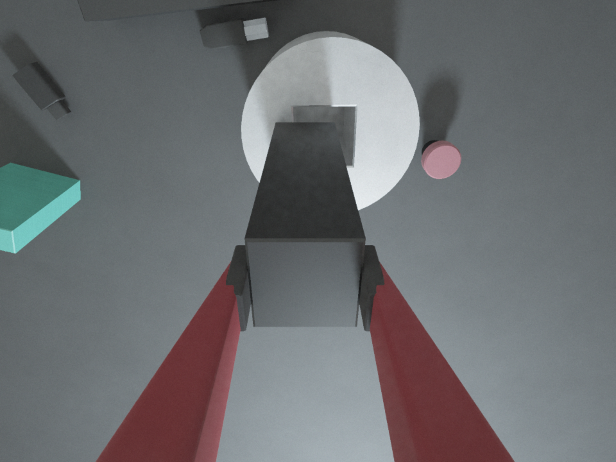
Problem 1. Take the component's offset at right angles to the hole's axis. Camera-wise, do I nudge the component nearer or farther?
nearer

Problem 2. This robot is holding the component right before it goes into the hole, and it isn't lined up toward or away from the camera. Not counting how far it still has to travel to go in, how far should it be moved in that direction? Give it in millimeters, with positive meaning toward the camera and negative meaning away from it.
+6.4 mm

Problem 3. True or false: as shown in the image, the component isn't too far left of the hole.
False

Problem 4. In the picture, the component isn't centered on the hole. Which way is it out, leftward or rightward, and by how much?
Leftward, 12.0 mm
